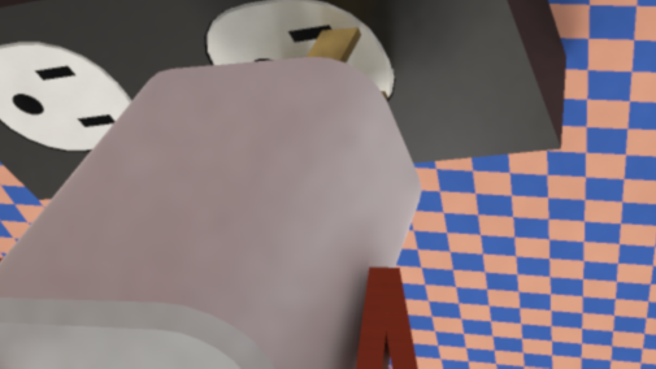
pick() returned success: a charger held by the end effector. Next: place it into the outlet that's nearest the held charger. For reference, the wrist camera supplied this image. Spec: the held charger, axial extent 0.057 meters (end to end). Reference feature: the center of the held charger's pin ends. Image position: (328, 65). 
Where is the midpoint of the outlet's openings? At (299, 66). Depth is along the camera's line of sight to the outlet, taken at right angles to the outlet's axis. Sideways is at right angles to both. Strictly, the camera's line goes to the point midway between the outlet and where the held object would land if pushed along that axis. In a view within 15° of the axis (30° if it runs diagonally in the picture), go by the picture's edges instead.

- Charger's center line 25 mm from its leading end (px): (262, 180)
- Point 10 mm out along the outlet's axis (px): (281, 112)
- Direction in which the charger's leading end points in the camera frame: [0.23, -0.58, 0.78]
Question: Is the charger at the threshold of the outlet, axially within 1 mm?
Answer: Yes
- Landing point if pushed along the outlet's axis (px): (329, 62)
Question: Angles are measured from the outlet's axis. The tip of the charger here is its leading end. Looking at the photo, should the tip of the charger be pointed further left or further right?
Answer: It should be pointed further left.
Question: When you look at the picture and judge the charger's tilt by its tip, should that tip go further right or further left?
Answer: The tip should go further left.
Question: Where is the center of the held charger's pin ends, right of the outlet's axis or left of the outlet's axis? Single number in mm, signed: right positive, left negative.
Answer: 4
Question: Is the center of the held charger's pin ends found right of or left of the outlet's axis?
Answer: Right
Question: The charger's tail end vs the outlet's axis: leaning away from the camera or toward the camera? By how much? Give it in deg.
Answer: 2.9° toward
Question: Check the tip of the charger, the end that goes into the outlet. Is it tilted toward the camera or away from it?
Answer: Away from it
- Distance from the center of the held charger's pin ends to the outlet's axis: 5 mm
